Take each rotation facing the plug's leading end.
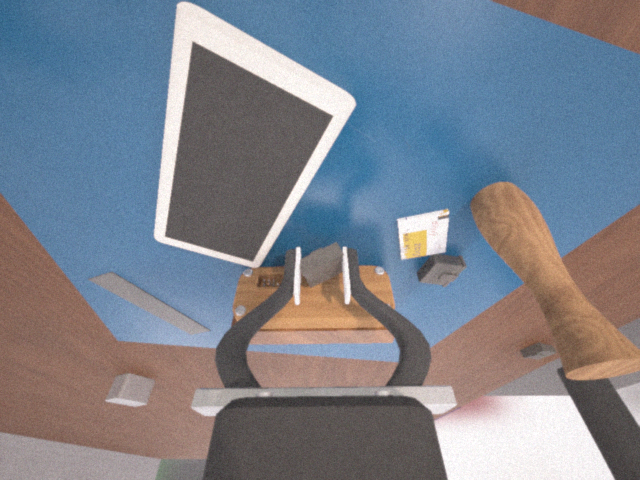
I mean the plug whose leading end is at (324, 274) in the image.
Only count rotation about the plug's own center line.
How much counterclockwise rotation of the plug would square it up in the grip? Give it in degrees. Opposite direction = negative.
25
